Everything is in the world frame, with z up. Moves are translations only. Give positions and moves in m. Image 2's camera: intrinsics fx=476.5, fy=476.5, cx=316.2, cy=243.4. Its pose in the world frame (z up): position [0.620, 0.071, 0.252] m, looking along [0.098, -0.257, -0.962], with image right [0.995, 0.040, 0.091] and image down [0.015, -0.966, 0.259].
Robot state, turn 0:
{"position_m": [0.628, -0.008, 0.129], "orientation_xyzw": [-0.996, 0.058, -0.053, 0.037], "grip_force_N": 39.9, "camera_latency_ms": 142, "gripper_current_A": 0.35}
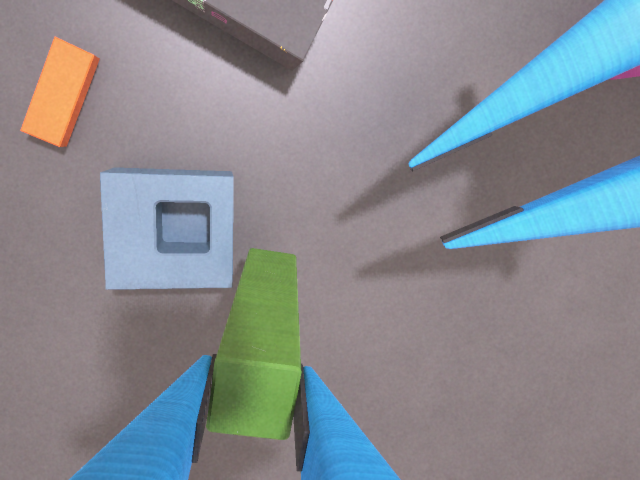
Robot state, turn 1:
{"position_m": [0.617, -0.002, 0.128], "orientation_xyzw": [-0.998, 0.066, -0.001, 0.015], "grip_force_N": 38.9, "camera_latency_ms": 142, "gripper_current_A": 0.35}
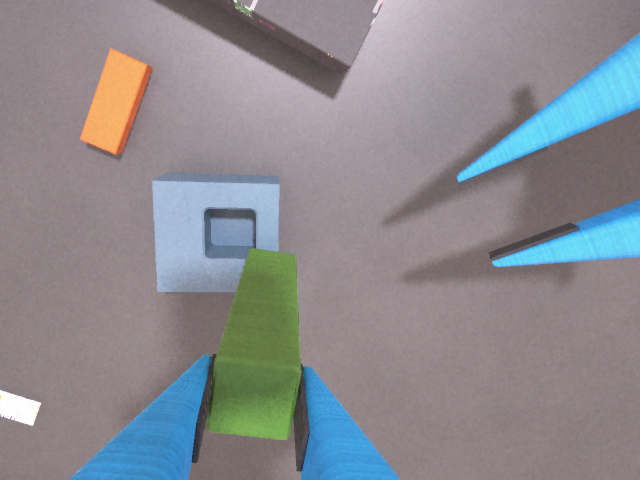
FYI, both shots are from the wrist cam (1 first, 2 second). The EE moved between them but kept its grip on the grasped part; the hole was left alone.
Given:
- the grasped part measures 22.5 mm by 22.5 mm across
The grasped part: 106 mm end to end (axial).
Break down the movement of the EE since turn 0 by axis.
[-0.011, 0.006, -0.001]

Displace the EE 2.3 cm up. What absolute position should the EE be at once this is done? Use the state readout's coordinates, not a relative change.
[0.617, -0.002, 0.151]
